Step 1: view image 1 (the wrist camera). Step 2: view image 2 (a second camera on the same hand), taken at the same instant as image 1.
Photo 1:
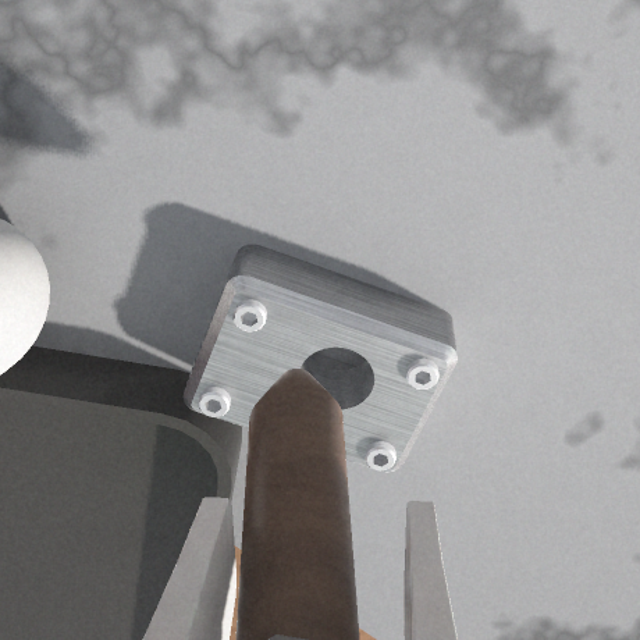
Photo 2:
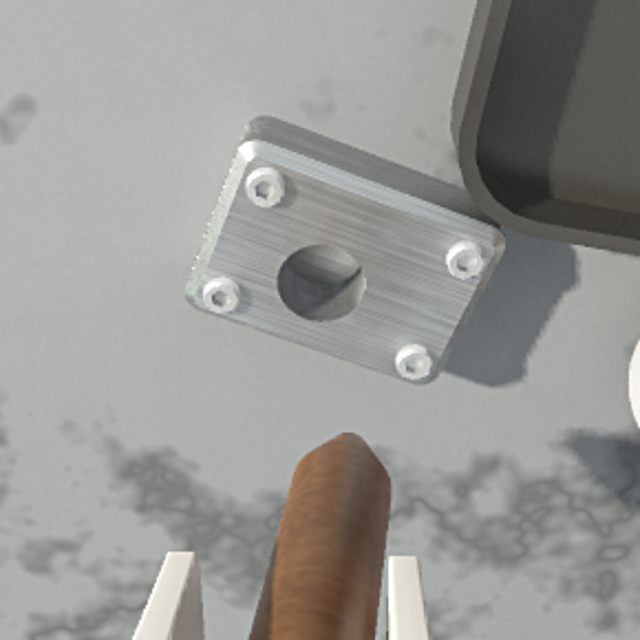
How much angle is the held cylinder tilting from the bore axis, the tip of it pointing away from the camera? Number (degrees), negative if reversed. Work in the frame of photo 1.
-2.4

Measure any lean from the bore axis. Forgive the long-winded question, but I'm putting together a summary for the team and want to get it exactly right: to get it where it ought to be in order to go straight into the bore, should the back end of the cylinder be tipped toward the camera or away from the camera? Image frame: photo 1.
Toward

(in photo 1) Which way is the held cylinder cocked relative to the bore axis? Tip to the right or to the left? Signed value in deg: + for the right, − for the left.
-6.4

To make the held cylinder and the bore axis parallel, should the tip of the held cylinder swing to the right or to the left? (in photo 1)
right

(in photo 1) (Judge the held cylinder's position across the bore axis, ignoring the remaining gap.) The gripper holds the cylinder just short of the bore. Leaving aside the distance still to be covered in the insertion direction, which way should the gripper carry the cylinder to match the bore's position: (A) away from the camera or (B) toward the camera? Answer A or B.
A

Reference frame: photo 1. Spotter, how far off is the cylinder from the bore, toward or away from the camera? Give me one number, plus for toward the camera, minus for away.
+13.8 mm
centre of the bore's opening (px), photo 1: (336, 379)
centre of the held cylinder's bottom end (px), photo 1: (296, 382)
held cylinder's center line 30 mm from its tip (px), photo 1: (297, 568)
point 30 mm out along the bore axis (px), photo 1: (324, 521)
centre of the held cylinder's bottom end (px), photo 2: (349, 447)
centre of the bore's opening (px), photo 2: (321, 283)
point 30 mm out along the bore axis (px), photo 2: (308, 415)
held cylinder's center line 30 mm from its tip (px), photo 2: (313, 632)
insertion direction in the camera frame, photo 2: [0.01, -0.36, 0.93]
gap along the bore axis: 18.6 mm
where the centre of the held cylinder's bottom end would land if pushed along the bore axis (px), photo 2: (351, 365)
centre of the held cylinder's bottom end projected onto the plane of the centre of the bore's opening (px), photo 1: (307, 308)

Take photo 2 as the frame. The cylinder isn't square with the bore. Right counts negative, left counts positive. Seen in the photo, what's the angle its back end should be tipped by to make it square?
-6.2°

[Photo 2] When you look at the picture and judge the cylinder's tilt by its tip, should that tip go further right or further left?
The tip should go further left.
